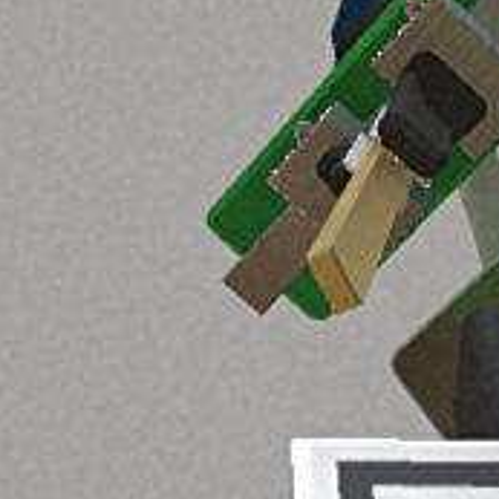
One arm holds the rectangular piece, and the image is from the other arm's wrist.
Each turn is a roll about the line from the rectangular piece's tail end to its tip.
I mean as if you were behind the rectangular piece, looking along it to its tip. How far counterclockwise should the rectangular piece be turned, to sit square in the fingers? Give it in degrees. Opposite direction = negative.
-21
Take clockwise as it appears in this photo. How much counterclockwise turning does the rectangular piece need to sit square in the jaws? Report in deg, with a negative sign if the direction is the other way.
21
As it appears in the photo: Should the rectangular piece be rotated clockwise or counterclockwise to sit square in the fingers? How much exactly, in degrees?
21° counterclockwise
